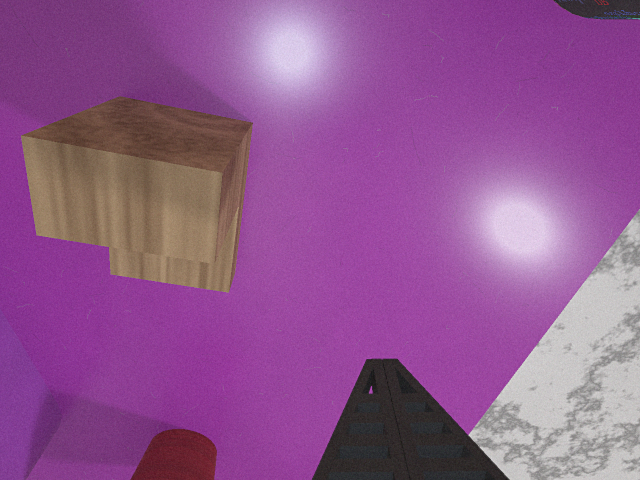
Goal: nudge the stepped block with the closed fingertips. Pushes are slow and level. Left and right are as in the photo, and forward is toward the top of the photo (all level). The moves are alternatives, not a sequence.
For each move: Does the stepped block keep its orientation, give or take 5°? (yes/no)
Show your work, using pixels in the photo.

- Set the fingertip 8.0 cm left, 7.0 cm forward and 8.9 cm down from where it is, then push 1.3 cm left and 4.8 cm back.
Center of mass: (166, 190)
Path: (147, 51) to (140, 174)
Looking along the push, its line passes 1.6 cm right of the center of mass.
Pushing on the right turns it counterclockwise.
Answer: no

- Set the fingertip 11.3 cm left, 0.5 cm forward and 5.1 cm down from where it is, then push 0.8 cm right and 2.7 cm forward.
Center of mass: (166, 190)
Path: (55, 253) to (54, 183)
Looking along the push, its line passes 3.0 cm left of the center of mass.
Pushing on the left turns it clockwise.
Answer: no

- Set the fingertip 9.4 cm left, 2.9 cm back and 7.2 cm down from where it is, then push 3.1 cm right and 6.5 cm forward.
Center of mass: (166, 190)
Path: (146, 293) to (191, 151)
Looking along the push, its line passes 0.5 cm right of the center of mass.
Pushing on the right turns it counterclockwise.
Answer: no

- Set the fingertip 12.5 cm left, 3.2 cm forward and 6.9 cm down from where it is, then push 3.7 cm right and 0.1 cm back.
Center of mass: (166, 190)
Path: (26, 165) to (126, 167)
Looking along the push, its line passes 1.1 cm left of the center of mass.
Pushing on the left turns it clockwise.
Answer: no

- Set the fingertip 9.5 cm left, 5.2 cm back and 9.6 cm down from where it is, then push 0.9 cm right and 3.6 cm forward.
Center of mass: (166, 190)
Path: (169, 302) to (175, 244)
The line of the push goes through the center of mass.
That leaves almost no lever to turn it.
Answer: yes
